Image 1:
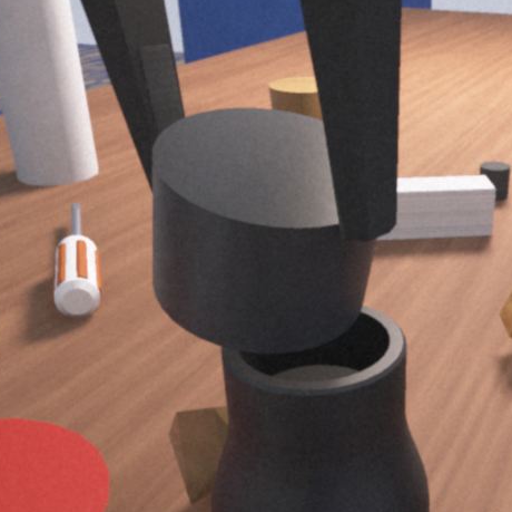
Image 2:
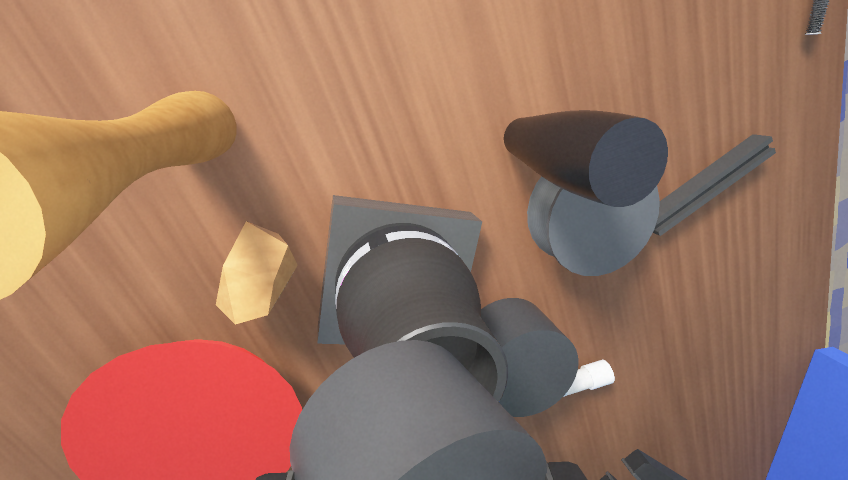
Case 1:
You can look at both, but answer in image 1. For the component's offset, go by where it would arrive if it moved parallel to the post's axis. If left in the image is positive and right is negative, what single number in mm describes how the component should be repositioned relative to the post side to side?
-11 mm
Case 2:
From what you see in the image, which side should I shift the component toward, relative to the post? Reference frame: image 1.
The right
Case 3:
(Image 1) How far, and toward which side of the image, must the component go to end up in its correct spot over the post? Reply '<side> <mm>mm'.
right 11mm
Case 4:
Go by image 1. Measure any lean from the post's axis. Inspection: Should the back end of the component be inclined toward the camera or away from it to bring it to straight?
The back end should be inclined 12.5° away from the camera.
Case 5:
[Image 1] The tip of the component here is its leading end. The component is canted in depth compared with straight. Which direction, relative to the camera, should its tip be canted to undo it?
Toward the camera
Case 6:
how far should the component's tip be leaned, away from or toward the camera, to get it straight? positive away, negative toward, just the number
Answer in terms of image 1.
-12.5°
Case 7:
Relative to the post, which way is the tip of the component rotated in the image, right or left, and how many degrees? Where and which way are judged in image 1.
Left, 8.8 degrees
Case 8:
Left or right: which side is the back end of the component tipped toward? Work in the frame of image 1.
Right
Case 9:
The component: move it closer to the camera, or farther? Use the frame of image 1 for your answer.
Closer
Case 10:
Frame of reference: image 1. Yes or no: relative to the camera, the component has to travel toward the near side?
Yes
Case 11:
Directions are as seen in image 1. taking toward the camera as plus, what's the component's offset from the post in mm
-12 mm
